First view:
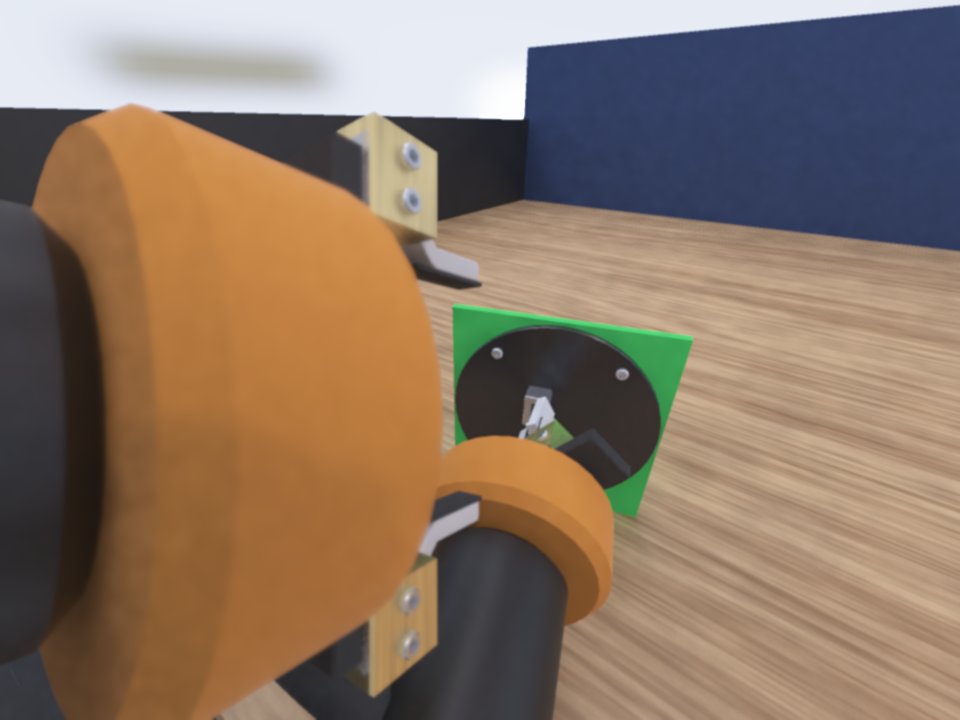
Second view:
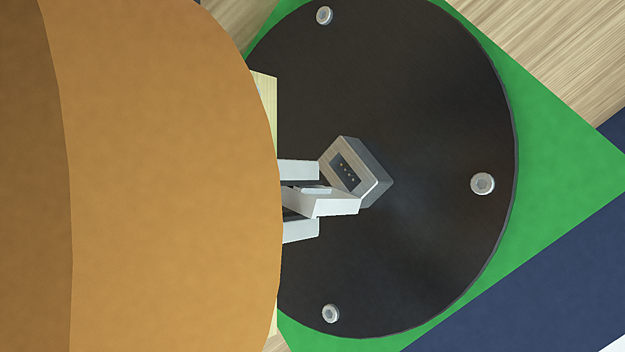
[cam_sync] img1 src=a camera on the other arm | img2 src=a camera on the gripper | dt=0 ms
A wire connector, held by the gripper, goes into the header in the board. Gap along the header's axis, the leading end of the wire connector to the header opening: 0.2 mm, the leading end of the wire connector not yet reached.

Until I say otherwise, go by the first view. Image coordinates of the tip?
[546, 405]

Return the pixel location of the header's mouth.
[535, 413]

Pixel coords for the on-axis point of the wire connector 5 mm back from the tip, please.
[544, 411]

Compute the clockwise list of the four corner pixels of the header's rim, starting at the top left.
[531, 403], [540, 405], [538, 422], [529, 420]

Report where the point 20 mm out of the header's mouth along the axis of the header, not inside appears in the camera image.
[527, 436]

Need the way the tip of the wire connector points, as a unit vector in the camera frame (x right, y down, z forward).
[0.34, -0.50, 0.79]

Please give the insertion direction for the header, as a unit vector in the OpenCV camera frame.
[0.32, -0.49, 0.81]

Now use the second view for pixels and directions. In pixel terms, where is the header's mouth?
[344, 172]

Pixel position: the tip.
[344, 200]

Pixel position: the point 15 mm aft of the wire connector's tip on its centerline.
[315, 200]

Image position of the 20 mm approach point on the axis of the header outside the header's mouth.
[303, 170]

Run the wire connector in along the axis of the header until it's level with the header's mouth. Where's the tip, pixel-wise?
[345, 200]

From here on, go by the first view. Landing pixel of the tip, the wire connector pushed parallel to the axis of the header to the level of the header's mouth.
[546, 405]

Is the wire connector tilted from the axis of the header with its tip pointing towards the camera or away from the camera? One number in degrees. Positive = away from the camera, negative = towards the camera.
-1

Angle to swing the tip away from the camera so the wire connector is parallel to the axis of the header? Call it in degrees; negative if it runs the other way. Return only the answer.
1

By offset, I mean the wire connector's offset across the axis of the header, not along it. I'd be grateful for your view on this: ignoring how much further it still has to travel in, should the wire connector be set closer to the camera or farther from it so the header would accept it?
farther

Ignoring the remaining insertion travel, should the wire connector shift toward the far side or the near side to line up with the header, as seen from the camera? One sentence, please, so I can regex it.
It should shift toward the far side.

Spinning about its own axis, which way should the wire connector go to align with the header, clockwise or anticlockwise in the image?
It should go clockwise.

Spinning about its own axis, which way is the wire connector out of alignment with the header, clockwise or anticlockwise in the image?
It's out anticlockwise.

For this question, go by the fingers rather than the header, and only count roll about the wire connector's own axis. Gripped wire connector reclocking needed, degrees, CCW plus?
+17°

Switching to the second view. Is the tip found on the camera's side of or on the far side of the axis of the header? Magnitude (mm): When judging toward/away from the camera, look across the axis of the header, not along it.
0 mm

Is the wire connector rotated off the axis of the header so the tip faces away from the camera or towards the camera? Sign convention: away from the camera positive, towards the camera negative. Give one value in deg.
0

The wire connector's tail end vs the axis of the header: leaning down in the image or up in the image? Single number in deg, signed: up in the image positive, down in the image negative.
2

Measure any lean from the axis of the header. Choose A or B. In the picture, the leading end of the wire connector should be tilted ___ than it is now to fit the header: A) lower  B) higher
B
